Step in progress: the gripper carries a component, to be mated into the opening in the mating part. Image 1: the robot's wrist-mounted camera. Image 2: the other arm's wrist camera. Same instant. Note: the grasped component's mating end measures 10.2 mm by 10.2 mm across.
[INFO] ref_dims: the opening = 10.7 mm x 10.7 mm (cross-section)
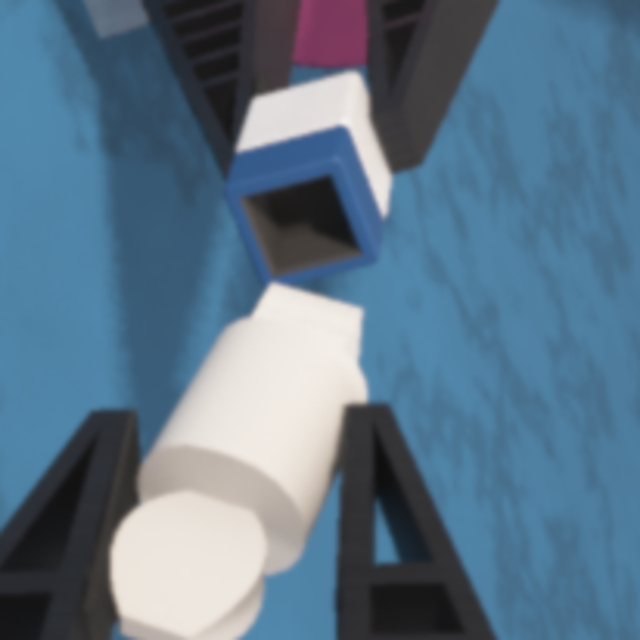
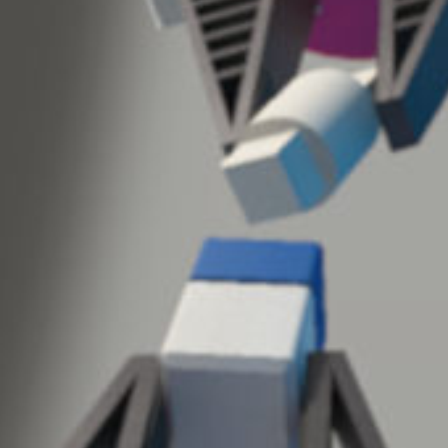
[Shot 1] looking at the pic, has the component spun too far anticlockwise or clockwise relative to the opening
clockwise

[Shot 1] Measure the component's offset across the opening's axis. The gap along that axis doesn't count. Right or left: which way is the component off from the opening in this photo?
It's off to the right.

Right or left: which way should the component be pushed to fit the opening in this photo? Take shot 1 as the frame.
It should be pushed to the left.

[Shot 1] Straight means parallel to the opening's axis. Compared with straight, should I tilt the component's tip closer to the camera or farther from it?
Farther from the camera.

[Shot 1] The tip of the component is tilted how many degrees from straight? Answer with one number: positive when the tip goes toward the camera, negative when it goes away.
+9.8°

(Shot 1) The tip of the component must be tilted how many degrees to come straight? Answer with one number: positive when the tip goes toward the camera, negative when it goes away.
-9.8°

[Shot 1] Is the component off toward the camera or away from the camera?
toward the camera

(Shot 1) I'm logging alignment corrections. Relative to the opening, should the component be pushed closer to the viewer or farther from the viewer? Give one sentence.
It should be pushed farther from the viewer.

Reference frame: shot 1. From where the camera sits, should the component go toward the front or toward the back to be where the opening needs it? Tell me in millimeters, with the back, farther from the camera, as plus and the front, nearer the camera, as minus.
+2.5 mm

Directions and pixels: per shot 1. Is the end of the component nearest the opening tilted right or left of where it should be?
right

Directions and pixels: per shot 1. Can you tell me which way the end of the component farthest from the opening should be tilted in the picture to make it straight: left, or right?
Right

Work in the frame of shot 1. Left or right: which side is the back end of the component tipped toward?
Left

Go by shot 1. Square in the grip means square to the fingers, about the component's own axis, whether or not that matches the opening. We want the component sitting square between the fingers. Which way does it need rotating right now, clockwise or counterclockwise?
It needs rotating counterclockwise, by 6.0°.

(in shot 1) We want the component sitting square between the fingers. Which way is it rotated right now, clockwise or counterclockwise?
Right now it's rotated clockwise, by 6.0°.
